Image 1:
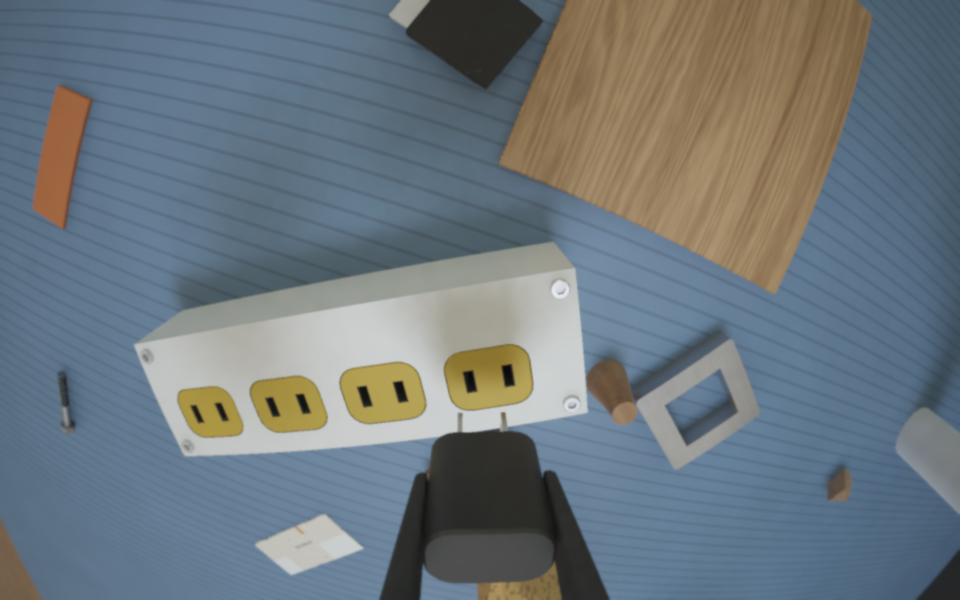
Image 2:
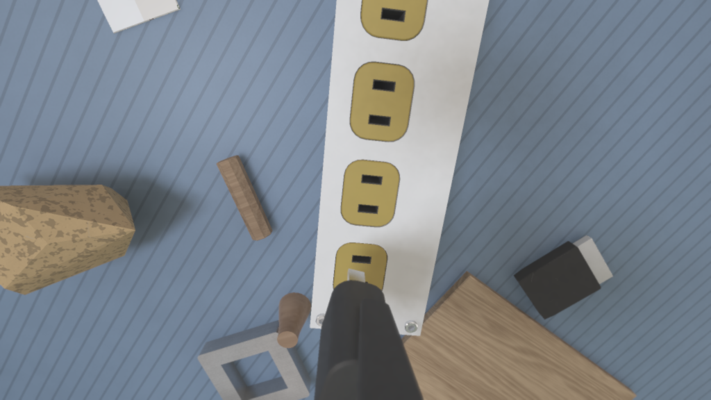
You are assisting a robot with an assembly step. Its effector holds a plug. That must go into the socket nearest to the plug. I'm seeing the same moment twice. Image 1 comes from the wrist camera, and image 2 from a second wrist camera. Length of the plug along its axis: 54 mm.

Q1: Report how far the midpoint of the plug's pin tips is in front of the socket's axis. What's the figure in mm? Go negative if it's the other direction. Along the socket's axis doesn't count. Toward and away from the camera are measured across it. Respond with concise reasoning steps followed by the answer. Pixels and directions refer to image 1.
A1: Image 1: leading end at [481, 420], socket at [489, 378]
Image 2: leading end at [351, 285], socket at [359, 272]
Let g be the gap along the axis, d the offset away from image 1's camera, and s the offset to the right in image 1
s ≈ -3.2 mm
In image 1 it looks 12.3 mm out along the axis: 0.49 g + 0.87 d + 0.02 s = 12.3
In image 2 it looks 4.7 mm out along the axis: 0.51 g - 0.25 d + 0.83 s = 4.7
Solving: g = 16.8 mm, d = 4.8 mm
Final answer: -4.8

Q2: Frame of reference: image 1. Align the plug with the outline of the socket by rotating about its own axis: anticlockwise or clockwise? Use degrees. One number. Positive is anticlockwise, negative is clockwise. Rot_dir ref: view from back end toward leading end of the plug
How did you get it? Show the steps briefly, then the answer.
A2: Across its leading end, its midline runs from [457, 420] to [505, 419]
Matched to the socket, that would run from [458, 423] to [504, 416]
So it's rolled about 10° clockwise
Final answer: 10

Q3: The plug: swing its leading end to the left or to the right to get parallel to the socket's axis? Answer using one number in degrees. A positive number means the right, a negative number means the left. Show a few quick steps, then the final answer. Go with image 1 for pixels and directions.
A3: Leading end at [481, 420]
50 mm back along its center line: [488, 547]
If it were straight, that would be at [487, 547]
The difference has a component of 1.7 px to the right
At about 4.72 px/mm, that's 1.7 / 4.72 = 0.4 mm
Its back end leans asin(0.4 / 50) = 0° that way
Final answer: 0
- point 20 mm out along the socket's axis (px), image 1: [491, 412]
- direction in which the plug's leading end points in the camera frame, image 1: [-0.03, -0.33, 0.95]
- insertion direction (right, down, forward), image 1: [-0.02, -0.33, 0.94]
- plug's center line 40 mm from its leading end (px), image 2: [353, 364]
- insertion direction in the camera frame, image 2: [-0.03, -0.32, 0.95]
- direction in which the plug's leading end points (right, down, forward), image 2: [-0.03, -0.33, 0.95]
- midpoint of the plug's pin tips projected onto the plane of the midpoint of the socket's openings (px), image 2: [350, 264]
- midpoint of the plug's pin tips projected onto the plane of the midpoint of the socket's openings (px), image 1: [480, 392]

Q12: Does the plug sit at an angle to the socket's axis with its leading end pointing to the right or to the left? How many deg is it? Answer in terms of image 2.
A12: 0°

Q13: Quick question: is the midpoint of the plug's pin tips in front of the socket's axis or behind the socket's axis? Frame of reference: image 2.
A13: in front

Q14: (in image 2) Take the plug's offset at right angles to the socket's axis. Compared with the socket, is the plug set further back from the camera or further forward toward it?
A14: Further forward

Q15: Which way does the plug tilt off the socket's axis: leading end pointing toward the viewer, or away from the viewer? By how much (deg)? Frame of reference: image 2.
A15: 0°

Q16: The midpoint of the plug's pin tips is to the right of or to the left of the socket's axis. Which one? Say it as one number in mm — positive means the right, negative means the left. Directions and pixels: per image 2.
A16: -3.8

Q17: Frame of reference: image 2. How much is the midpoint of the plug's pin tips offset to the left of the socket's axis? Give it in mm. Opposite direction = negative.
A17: 3.8
